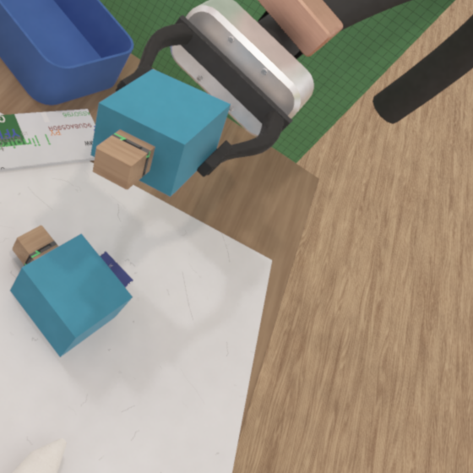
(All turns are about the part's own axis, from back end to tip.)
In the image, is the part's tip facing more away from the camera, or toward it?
Toward
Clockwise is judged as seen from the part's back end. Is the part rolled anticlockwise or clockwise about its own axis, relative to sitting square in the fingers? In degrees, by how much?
Clockwise, 22°
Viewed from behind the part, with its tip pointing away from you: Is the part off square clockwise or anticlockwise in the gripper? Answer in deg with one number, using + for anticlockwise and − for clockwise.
-22
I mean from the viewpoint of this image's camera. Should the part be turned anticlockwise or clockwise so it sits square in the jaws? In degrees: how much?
Clockwise, 22°
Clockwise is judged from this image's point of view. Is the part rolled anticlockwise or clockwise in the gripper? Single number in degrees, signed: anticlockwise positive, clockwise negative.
+22
